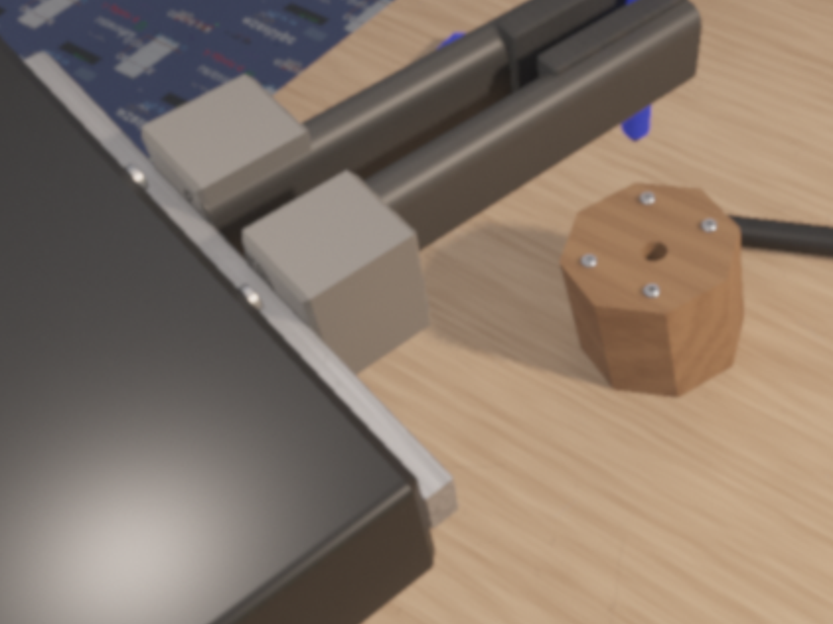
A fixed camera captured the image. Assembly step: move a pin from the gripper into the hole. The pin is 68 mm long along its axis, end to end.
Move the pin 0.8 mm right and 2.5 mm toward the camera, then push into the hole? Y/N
No. Tilt the pin's tail end 8.7 degrees left and 5.2 degrees away from the camera, pivoting on its tip. Then make that move, and guide it straight in.
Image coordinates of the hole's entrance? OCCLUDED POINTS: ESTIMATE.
[654, 251]
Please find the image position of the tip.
[634, 140]
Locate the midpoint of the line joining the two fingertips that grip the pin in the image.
[655, 15]
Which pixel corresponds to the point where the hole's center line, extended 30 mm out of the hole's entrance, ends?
[642, 168]
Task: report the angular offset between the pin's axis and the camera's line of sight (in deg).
44.0 degrees
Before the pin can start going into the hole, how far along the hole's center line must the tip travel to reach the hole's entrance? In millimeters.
37.2 mm
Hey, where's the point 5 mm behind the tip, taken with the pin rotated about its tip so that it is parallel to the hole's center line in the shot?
[632, 124]
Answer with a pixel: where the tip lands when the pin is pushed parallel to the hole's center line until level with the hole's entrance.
[650, 245]
